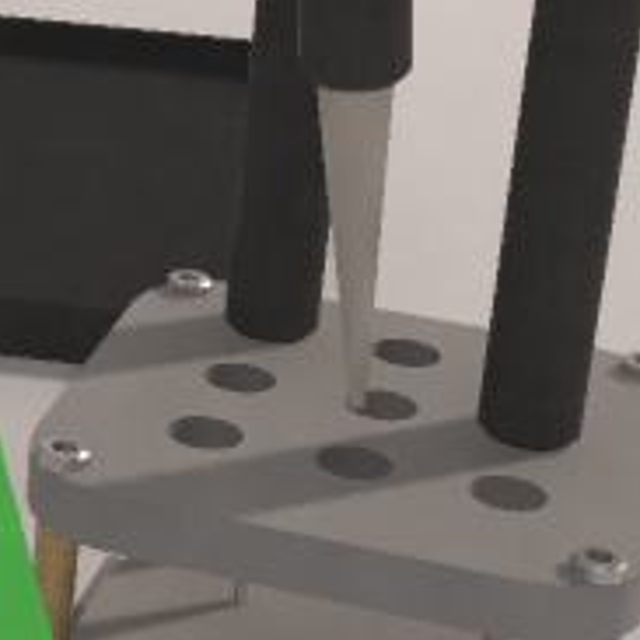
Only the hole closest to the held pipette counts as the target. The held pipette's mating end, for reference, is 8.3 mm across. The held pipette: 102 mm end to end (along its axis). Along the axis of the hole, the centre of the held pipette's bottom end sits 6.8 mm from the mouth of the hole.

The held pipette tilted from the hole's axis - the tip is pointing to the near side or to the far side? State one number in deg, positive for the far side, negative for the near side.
4
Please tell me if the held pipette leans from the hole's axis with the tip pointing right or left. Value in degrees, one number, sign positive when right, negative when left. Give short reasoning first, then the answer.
Tip at (357, 405)
30 mm back along its center line: (355, 156)
If it were straight, that would be at (388, 152)
The difference has a component of 31.9 px left
At about 9.39 px/mm, that's 31.9 / 9.39 = 3.4 mm
Its top leans asin(3.4 / 30) = 7° that way, so its tip points right
Answer: 7
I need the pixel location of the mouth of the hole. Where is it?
(353, 462)
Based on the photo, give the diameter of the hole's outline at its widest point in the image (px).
79
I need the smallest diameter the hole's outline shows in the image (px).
33
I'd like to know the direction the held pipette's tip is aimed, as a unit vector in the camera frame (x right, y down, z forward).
[0.07, 0.93, 0.36]
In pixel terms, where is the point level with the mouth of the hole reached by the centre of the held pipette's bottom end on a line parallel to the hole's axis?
(351, 460)
